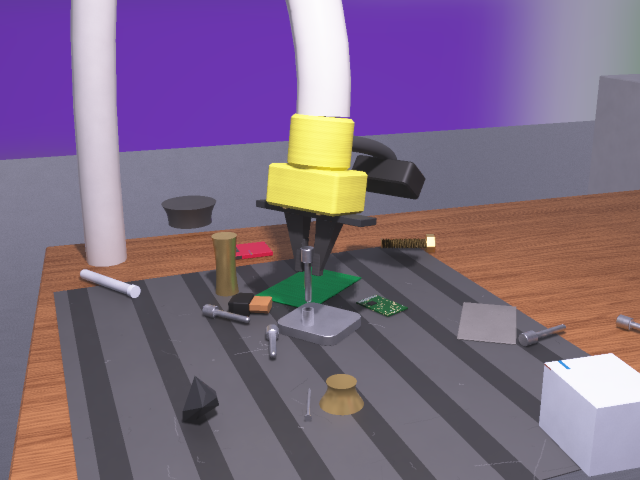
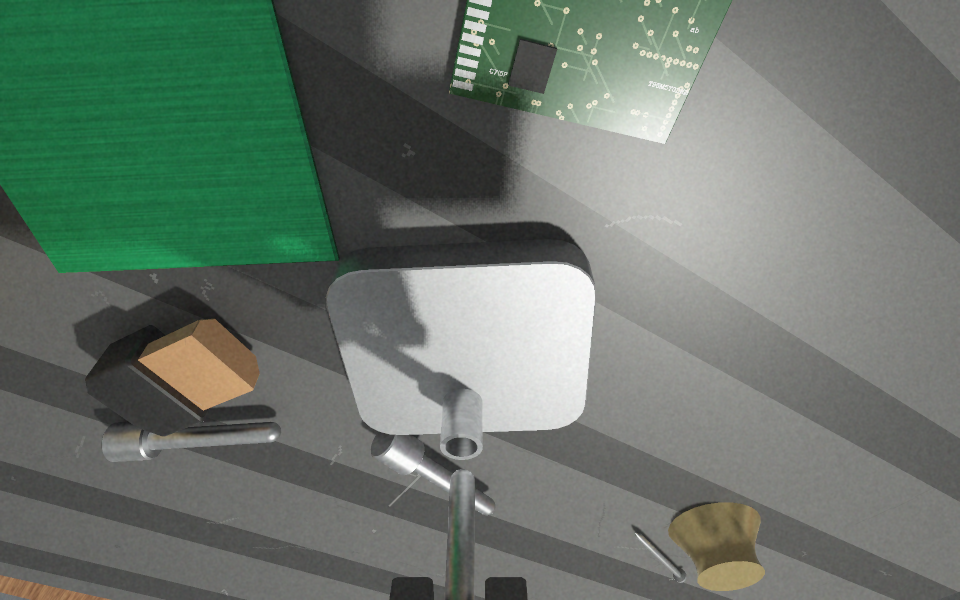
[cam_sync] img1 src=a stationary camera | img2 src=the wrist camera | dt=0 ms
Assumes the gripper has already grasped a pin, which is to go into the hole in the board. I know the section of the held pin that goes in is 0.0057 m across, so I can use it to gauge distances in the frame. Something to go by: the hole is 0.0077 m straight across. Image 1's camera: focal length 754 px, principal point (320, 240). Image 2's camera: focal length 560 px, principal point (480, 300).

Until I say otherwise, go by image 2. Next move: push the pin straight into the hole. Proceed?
Yes. It's lined up and straight, so guide it straight in.
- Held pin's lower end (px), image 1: (308, 302)
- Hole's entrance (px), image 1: (307, 309)
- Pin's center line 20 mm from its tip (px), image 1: (307, 280)
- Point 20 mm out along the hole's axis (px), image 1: (307, 287)
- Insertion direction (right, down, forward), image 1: [0.01, 0.95, 0.31]
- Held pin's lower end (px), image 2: (462, 471)
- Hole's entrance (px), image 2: (461, 447)
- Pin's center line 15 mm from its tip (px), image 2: (461, 533)
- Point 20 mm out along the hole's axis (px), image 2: (458, 526)
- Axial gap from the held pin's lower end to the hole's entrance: 6.6 mm
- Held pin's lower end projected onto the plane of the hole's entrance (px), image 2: (463, 447)
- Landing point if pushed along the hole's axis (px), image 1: (308, 309)
